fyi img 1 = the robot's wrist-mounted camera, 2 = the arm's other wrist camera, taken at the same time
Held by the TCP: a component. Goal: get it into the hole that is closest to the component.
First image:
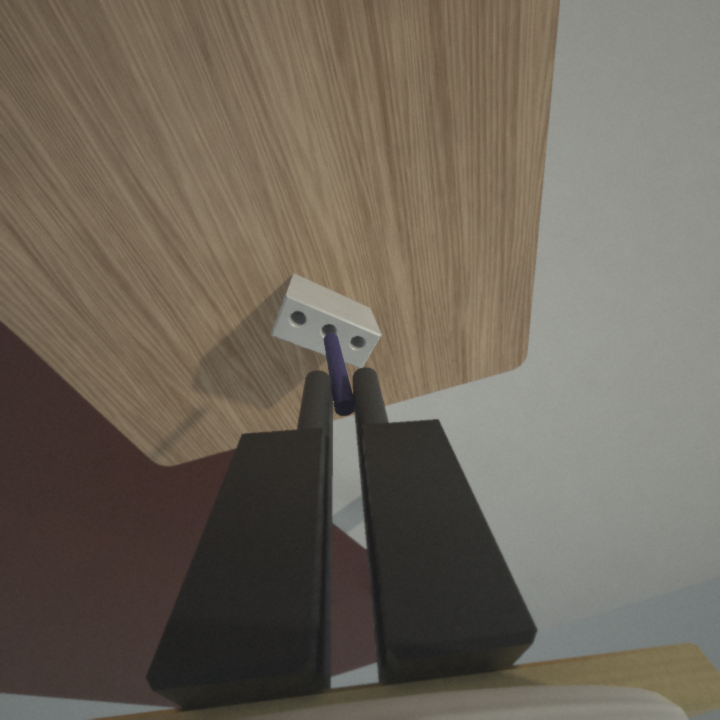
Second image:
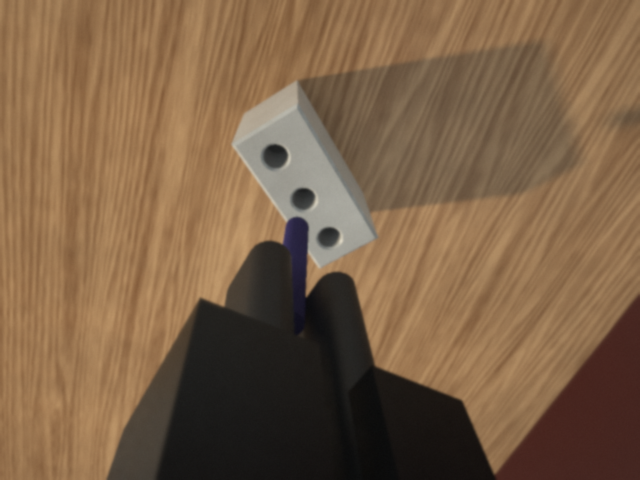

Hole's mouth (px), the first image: (328, 331)
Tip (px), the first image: (330, 339)
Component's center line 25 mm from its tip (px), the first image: (336, 366)
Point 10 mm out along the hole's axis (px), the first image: (329, 339)
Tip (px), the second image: (297, 227)
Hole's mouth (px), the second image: (304, 199)
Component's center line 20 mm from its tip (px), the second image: (294, 255)
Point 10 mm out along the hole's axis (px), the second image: (304, 211)
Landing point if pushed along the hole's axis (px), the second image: (296, 206)
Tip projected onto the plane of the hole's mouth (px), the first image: (330, 326)
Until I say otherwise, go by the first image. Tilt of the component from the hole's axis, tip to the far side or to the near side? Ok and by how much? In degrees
1.2 degrees to the near side
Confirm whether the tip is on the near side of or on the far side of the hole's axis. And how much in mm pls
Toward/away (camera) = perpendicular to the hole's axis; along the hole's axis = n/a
3.5 mm to the near side
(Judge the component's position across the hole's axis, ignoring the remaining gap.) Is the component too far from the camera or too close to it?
Too close to the camera, by 3.5 mm.
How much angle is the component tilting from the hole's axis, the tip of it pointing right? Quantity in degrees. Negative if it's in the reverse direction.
-3.9
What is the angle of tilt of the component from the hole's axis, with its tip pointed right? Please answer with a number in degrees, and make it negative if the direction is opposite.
-3.9
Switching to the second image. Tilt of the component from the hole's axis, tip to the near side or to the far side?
Far side
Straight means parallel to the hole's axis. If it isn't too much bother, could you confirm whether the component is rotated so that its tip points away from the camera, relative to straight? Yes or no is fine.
Yes
